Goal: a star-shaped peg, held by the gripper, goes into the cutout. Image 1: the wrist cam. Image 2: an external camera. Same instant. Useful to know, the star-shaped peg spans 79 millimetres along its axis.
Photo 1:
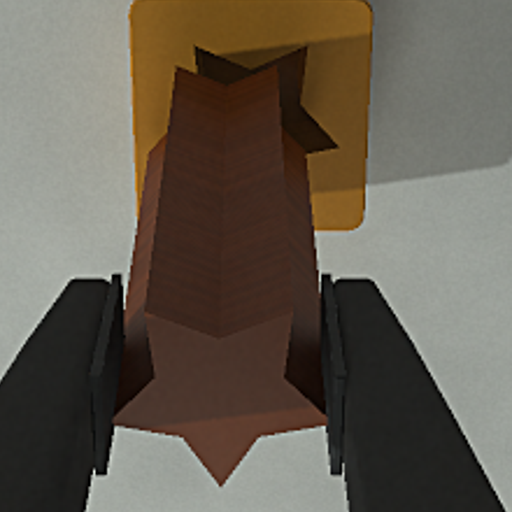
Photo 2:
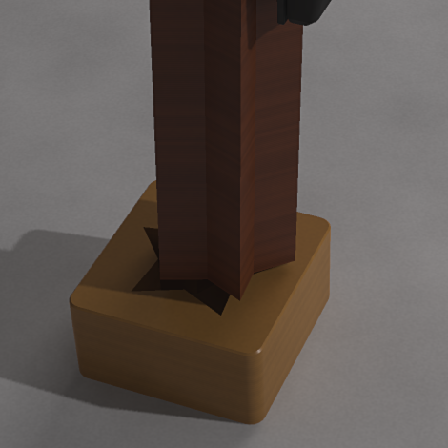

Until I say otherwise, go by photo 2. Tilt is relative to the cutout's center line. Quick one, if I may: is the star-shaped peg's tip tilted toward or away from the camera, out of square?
Toward
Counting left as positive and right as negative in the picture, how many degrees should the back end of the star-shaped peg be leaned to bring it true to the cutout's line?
2°
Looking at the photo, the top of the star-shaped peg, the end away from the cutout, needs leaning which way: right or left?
left
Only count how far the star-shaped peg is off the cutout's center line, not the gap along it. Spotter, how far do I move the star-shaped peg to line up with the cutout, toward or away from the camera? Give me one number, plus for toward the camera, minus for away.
-1 mm
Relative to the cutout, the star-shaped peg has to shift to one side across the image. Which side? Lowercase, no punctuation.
left
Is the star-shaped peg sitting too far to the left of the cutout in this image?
No
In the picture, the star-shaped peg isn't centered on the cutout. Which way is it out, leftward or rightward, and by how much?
Rightward, 4 mm
